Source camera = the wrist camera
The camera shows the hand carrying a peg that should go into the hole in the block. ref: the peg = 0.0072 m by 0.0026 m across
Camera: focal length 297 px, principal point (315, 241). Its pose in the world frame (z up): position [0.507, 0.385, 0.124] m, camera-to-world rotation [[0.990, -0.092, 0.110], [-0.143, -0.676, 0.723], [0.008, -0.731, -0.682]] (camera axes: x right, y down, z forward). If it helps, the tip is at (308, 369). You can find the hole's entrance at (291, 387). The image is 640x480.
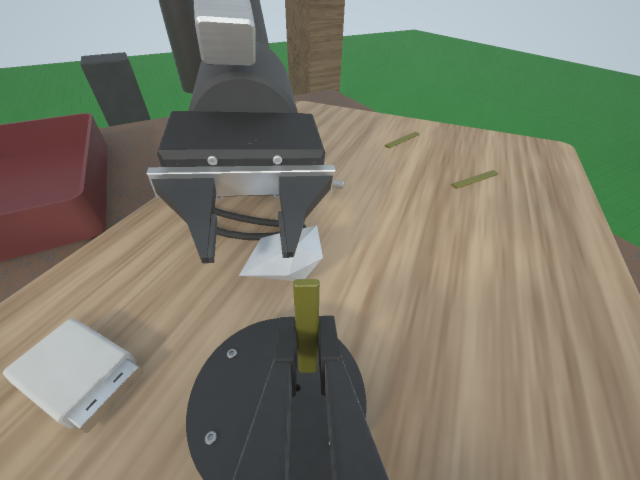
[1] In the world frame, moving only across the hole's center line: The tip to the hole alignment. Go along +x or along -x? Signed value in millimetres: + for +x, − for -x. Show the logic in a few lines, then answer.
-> Move right ≈ -7.0 mm, along [1.00, -0.03, 0.00]
Move farther from the camera ≈ -2.2 mm, along [0.03, 1.00, 0.00]
x: -7.0 × 1.0 + -2.2 × 0.03 = -7.1 mm
Final answer: -7.1
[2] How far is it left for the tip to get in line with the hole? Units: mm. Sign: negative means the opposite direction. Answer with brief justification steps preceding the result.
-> Tip at (308, 369), hole at (291, 387)
Gap along the axis ≈ 10.2 mm
Pushed straight in, it lands at (308, 380)
Its miss has a component of 17.3 px right
Scale that way ≈ 2.47 px/mm
Offset = 17.3 / 2.47 = 7.0 mm
Final answer: 7.0
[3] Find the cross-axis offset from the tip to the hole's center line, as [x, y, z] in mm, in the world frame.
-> [-7.1, -1.9, 0.0]
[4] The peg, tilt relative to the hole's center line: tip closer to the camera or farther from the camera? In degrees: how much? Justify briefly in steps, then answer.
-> If it were straight, the peg would be seen about 24° from end-on
It's seen about 24° from end-on
Its upper end leans 24 - 24 = 0°
Final answer: 0 deg
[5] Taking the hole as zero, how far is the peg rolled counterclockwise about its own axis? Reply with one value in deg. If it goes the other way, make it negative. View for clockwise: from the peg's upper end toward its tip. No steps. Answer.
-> 4
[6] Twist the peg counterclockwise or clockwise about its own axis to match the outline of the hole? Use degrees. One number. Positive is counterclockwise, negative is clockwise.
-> -4
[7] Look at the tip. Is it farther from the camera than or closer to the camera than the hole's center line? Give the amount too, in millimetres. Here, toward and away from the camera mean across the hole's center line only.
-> farther, 2.2 mm
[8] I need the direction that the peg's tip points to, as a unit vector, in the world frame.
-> [0.00, 0.00, -1.00]
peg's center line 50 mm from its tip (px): (306, 289)
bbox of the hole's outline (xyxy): [282, 383, 300, 391]
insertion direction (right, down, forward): [-0.01, 0.73, 0.68]
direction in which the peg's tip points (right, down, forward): [-0.01, 0.73, 0.68]
